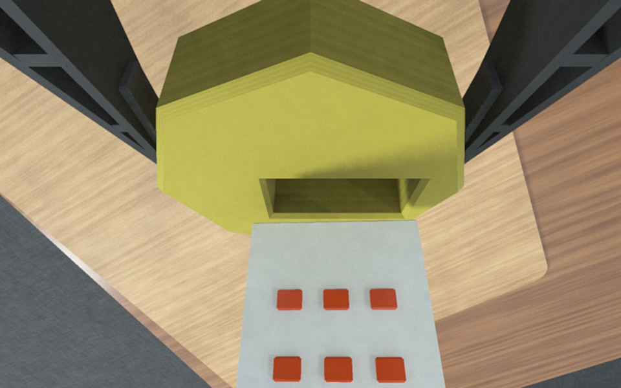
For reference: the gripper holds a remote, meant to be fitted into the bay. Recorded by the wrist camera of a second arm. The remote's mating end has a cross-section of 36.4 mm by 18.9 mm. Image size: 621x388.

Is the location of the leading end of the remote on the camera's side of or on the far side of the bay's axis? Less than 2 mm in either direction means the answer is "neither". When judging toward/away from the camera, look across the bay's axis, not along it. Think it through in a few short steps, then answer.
Tip at (333, 236), bay at (340, 201)
Gap along the axis ≈ 10.4 mm
Pushed straight in, it lands at (332, 198)
Its miss has a component of 2.5 px towards the camera
Scale that way ≈ 1.75 px/mm
Offset = 2.5 / 1.75 = 1.4 mm
So: neither

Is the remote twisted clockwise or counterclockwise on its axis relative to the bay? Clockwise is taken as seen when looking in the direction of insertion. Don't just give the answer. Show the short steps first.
Across its tip, its midline runs from (262, 237) to (406, 234)
Matched to the bay, that would run from (261, 235) to (405, 236)
So it's rolled about 4° counterclockwise
So: Counterclockwise

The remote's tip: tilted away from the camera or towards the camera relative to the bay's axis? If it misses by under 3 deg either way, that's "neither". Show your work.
If it were straight, the remote would be seen about 69° from end-on
It's seen about 69° from end-on
Its rear end leans 69 - 69 = 0°
So: neither
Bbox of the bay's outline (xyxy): [264, 181, 423, 217]
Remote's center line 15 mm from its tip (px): (335, 298)
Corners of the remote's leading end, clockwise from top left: (254, 222), (414, 219), (399, 247), (269, 249)
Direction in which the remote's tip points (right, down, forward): [0.01, -0.88, 0.48]
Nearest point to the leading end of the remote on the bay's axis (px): (342, 237)
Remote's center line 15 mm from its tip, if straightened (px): (335, 298)
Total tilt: 0 deg
